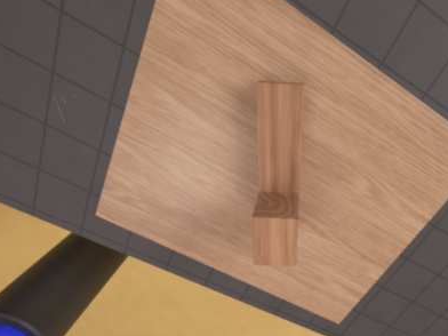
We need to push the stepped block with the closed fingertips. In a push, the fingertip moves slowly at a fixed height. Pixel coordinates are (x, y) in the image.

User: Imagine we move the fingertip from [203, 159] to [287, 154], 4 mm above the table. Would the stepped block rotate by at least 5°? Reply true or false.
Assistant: true

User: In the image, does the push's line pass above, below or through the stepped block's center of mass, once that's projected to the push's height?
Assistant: Above it

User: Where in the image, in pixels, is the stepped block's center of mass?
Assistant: [278, 199]

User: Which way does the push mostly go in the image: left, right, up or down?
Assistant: right
